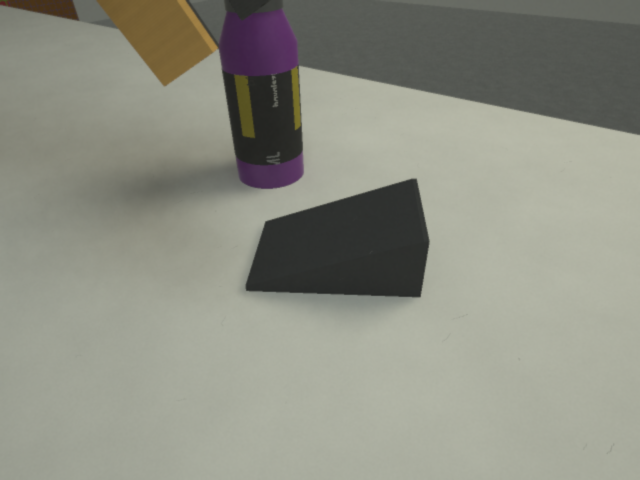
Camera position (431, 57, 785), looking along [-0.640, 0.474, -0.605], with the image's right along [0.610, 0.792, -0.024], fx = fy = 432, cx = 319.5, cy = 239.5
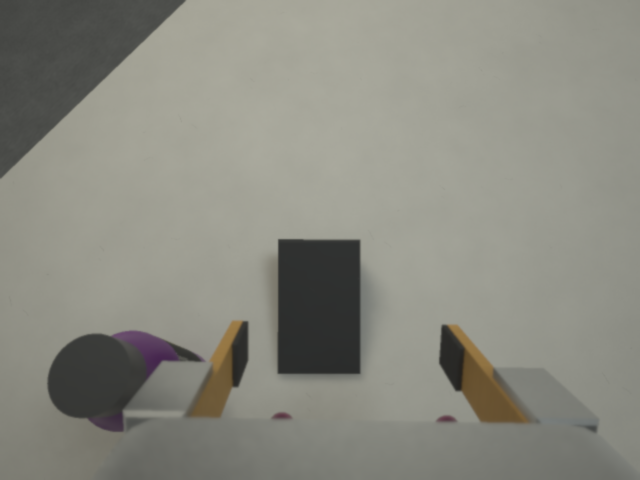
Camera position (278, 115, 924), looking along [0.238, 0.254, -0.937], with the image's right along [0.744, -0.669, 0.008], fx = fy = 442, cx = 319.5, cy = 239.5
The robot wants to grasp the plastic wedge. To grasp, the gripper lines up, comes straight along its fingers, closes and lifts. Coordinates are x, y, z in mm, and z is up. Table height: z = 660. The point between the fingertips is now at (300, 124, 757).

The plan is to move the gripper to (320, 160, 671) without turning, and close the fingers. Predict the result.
It's held firmly, and lifts cleanly.

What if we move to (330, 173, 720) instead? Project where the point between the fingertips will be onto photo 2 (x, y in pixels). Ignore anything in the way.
(316, 234)

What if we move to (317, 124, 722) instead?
(367, 326)
